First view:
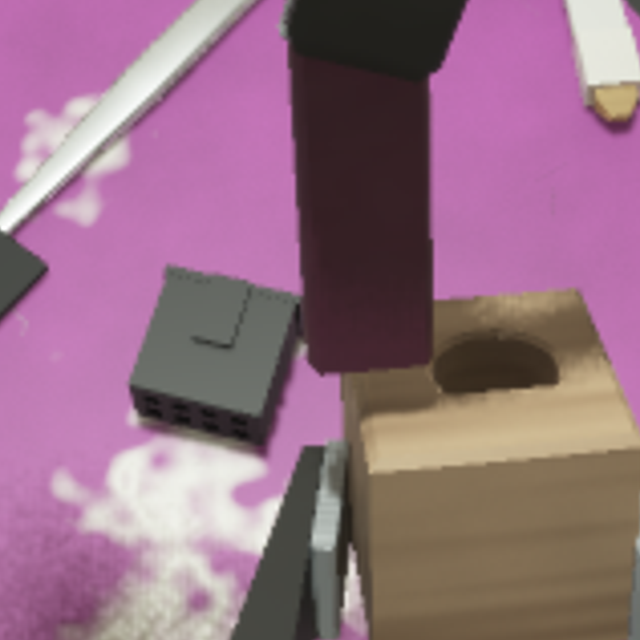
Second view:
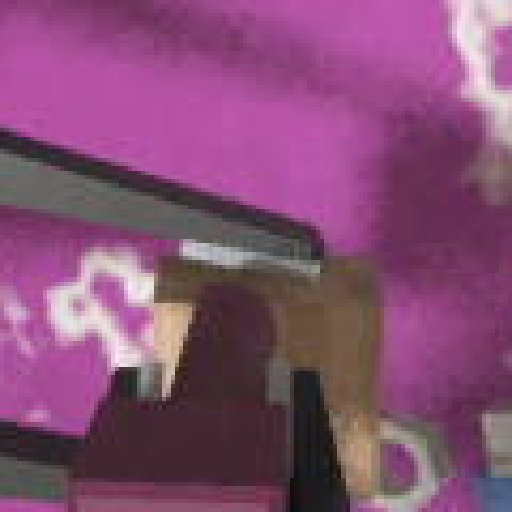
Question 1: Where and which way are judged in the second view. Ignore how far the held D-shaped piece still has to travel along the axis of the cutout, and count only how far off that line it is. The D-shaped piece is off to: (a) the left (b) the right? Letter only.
a
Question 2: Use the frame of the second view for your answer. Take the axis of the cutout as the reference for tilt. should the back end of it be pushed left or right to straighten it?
right
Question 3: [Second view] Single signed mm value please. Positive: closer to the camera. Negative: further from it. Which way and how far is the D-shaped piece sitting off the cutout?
12.3
